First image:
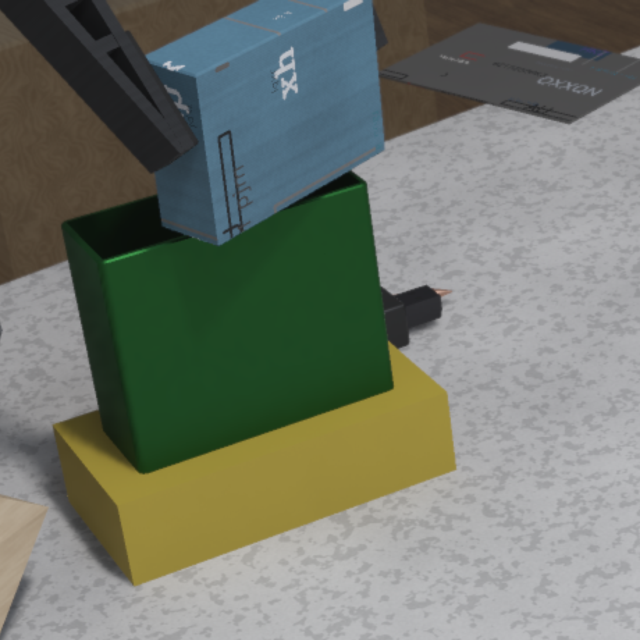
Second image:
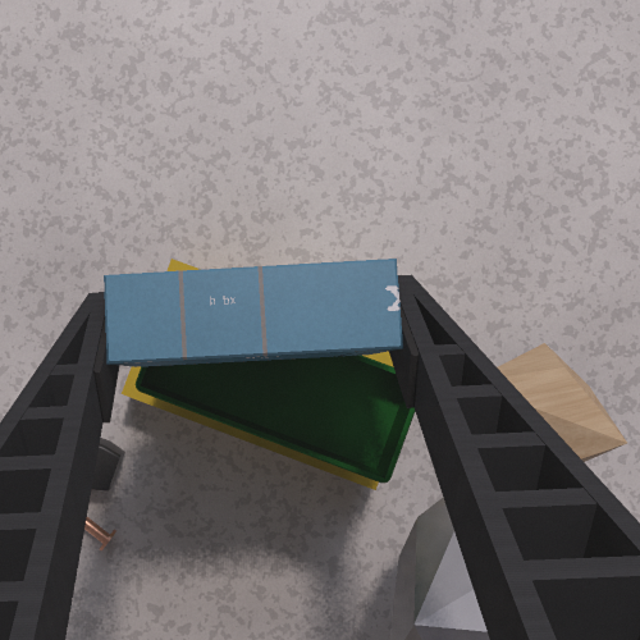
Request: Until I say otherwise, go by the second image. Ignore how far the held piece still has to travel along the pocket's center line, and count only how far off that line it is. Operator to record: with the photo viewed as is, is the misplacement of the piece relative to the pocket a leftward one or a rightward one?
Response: Leftward
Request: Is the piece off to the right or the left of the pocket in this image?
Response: The left
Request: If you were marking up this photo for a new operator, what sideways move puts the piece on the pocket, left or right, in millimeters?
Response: Right, 6.7 mm
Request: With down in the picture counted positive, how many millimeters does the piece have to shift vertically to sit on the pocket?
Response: 14.0 mm
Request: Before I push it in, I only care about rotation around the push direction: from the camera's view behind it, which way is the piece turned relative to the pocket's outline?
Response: Counterclockwise
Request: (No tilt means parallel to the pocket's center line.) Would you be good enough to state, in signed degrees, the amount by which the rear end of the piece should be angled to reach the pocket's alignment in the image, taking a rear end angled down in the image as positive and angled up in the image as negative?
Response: +3.3°
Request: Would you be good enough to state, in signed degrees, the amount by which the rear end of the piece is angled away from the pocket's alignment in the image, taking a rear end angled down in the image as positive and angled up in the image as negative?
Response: -3.3°
